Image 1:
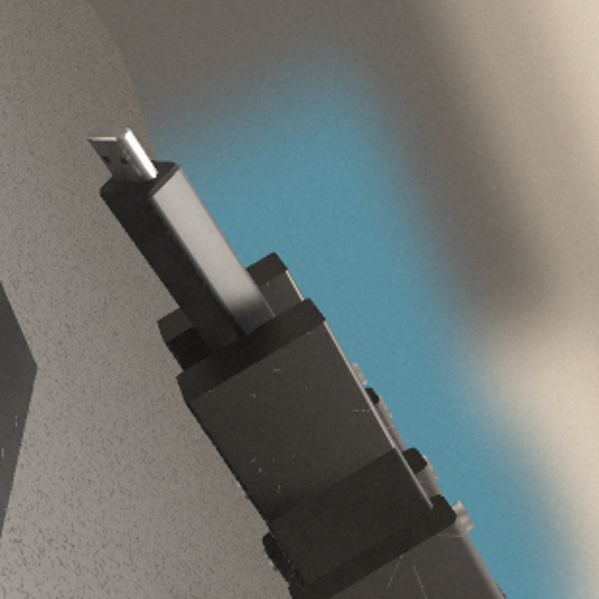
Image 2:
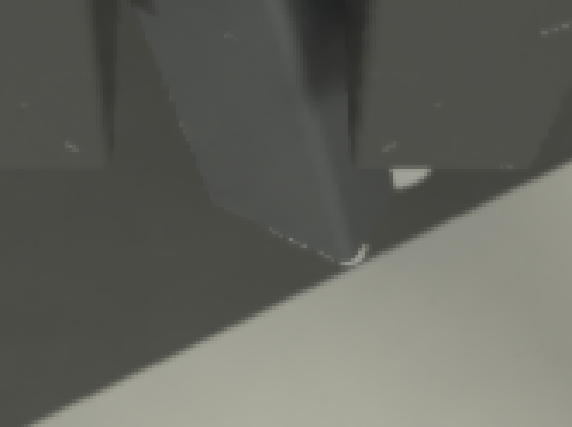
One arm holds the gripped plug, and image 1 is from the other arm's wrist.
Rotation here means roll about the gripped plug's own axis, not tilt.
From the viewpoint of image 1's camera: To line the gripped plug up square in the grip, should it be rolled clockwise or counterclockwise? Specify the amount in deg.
clockwise, 29.9 degrees
